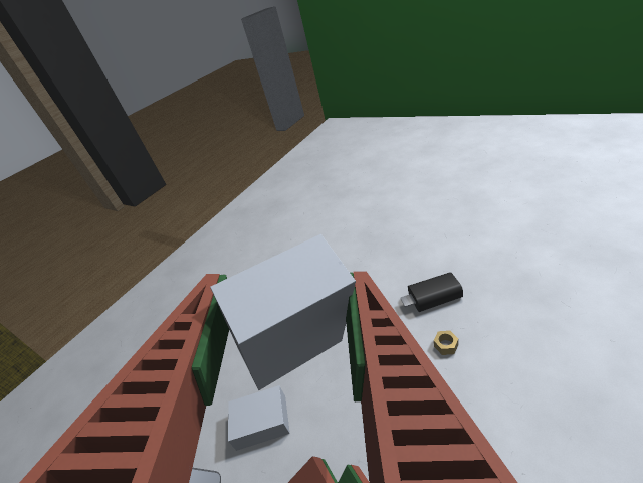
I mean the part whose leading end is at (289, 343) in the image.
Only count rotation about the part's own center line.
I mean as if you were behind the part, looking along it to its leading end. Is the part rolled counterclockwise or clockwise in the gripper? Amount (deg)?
30 degrees counterclockwise
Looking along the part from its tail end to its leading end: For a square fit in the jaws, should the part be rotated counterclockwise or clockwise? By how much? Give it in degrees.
30 degrees clockwise
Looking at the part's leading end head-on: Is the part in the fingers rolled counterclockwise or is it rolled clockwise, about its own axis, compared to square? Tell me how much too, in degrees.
30 degrees clockwise
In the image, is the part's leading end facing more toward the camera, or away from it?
Away
